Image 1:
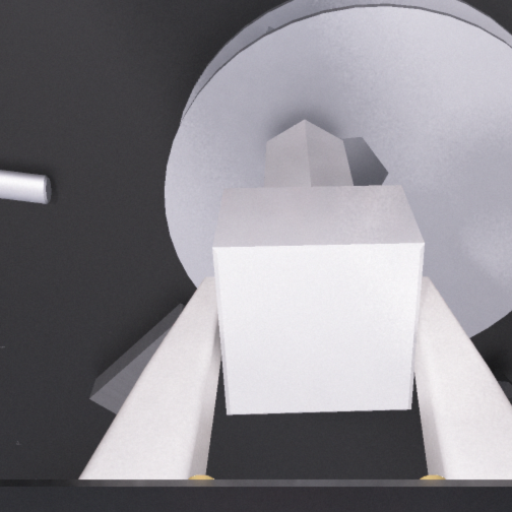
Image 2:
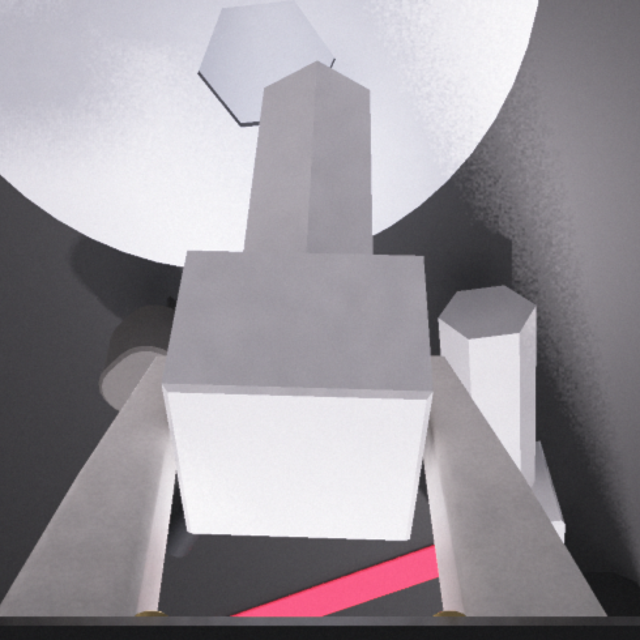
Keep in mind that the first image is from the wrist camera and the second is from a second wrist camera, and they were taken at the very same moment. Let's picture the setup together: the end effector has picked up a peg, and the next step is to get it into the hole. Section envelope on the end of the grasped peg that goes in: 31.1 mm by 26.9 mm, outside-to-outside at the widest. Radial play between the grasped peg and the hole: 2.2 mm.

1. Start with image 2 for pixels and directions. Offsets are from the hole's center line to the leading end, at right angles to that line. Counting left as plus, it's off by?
-13.3 mm

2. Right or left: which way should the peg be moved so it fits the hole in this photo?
left

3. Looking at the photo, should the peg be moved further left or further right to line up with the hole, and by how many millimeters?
Further left, 13.3 mm

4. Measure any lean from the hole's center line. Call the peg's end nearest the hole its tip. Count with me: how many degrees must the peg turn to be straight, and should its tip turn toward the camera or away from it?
9 degrees, away from the camera.

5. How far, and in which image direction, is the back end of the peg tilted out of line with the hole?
2° to the left

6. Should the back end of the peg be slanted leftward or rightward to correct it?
It should be slanted rightward.

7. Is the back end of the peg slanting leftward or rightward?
It slants leftward.

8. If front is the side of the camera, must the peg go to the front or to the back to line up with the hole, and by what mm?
To the front, 9.8 mm.

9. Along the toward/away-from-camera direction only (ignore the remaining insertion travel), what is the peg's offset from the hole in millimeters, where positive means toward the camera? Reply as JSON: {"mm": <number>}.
{"mm": -9.8}

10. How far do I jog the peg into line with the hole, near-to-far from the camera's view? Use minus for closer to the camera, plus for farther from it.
-9.8 mm

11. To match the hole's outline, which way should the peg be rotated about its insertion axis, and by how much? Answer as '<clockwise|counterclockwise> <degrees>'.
clockwise 24
